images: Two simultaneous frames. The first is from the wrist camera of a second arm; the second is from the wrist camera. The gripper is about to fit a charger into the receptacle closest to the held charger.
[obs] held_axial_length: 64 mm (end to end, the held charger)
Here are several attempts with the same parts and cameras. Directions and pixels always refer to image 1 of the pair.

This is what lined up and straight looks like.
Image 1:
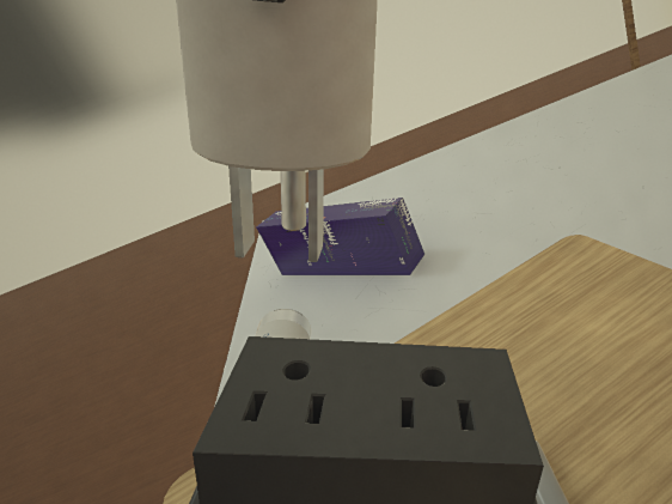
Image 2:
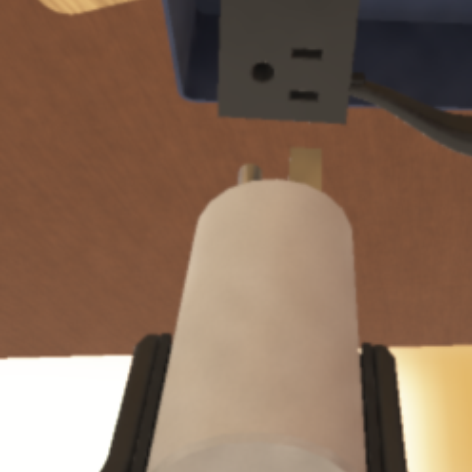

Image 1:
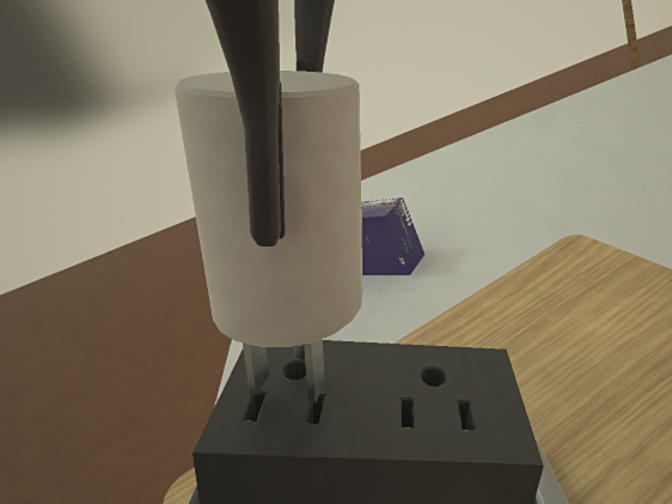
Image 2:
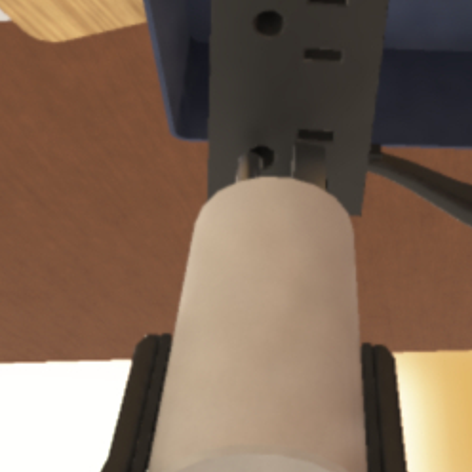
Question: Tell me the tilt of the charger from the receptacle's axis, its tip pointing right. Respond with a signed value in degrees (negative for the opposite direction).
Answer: 3.0

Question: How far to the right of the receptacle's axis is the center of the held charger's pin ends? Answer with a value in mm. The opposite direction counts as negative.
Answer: 1.3

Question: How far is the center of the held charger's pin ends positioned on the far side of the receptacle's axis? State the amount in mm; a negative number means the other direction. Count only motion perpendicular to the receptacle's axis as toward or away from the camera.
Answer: 2.0

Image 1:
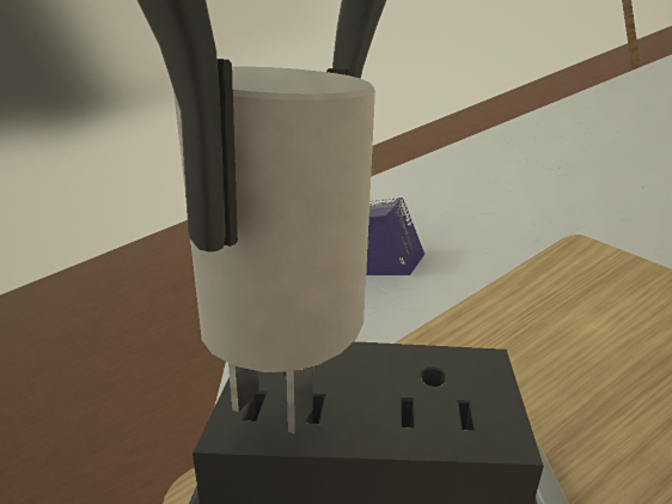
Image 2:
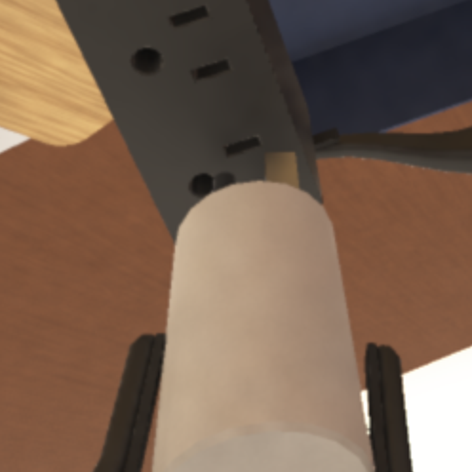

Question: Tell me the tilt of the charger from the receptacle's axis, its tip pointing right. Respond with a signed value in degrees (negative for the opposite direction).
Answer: 0.0

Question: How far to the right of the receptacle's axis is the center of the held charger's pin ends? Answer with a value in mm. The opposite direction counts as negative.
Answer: -0.7

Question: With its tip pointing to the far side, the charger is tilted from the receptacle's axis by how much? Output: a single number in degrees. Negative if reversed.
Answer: 0.0

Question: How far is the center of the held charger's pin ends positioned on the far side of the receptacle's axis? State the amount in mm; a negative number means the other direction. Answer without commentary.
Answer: -5.3

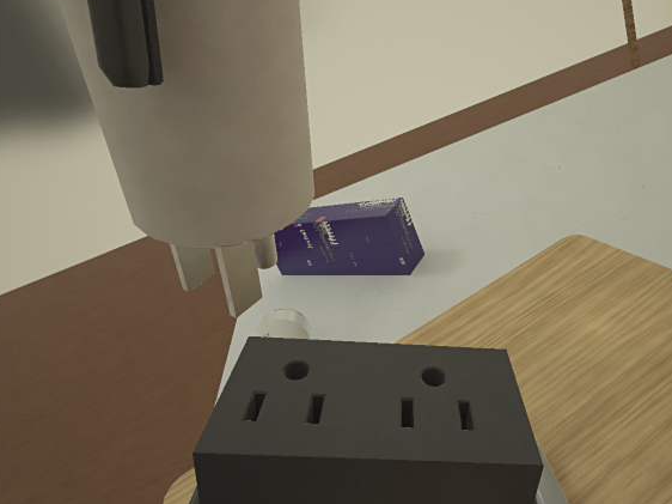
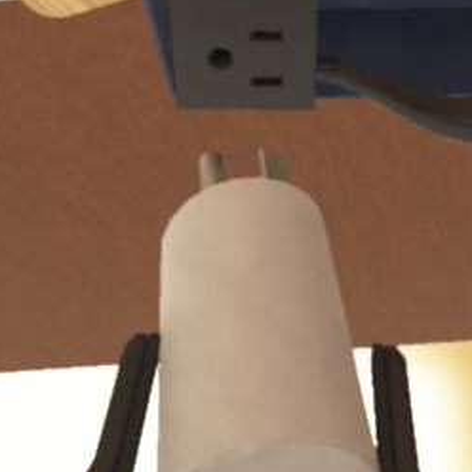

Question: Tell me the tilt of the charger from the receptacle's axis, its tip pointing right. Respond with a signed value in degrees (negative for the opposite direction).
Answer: 4.9

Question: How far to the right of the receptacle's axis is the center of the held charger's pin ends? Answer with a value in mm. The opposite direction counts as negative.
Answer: -8.4

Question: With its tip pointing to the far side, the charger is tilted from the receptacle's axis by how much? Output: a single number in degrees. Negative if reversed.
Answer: 8.8
